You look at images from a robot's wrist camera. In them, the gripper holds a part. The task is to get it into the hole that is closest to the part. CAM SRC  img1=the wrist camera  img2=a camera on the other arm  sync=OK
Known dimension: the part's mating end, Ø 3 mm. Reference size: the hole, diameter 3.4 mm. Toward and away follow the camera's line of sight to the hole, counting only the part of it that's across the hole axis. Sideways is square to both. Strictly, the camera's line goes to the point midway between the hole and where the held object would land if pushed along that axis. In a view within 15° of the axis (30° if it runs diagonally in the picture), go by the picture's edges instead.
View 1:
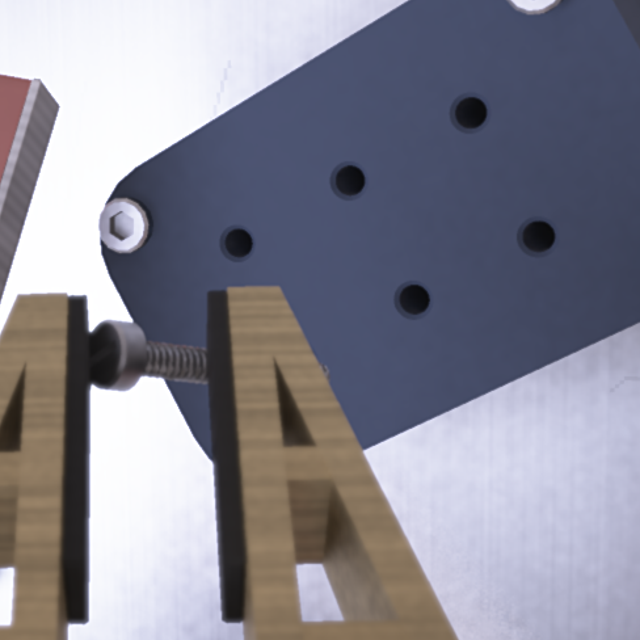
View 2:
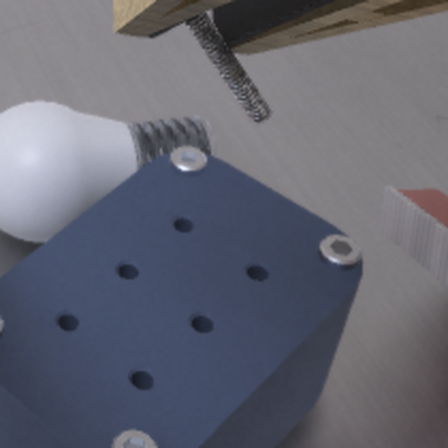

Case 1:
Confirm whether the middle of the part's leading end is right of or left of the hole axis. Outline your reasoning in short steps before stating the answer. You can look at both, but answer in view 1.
Tip at [319, 379], hole at [413, 300]
Gap along the axis ≈ 44.3 mm
Pushed straight in, it lands at [435, 303]
Its miss has a component of 21.7 px right
Scale that way ≈ 9.02 px/mm
Offset = 21.7 / 9.02 = 2.4 mm
Final answer: right
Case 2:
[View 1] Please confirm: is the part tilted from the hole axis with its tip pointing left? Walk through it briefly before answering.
Tip at [319, 379]
20 mm back along its center line: [134, 357]
If it were straight, that would be at [242, 429]
The difference has a component of 124.9 px left
At about 12.06 px/mm, that's 124.9 / 12.06 = 10.4 mm
Its rear end leans asin(10.4 / 20) = 31° that way, so its tip points right
Final answer: no
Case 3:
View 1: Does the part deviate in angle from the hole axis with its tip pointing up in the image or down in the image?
down
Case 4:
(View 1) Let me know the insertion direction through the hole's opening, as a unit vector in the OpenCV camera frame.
[0.45, -0.17, 0.88]
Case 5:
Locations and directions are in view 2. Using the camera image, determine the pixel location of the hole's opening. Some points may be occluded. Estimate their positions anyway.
[203, 322]
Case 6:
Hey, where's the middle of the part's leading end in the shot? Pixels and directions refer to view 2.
[261, 116]
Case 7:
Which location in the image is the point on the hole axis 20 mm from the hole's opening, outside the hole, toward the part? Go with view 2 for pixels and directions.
[219, 239]
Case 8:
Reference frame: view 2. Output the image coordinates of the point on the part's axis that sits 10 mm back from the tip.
[227, 65]
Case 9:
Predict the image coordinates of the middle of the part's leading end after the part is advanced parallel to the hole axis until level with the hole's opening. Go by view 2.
[217, 320]
